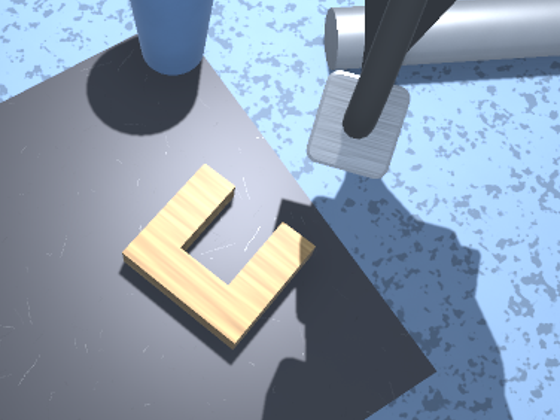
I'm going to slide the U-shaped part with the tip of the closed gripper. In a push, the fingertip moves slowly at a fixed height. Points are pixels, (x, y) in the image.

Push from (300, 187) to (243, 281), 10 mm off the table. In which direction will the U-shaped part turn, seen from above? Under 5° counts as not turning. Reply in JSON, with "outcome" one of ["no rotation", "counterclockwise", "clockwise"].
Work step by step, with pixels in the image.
In the image, it goes mostly down.
The center of mass is at (213, 259).
The push's line passes right of the center of mass.
Pushing down, right of the center of mass, turns it clockwise.
Answer: {"outcome": "clockwise"}
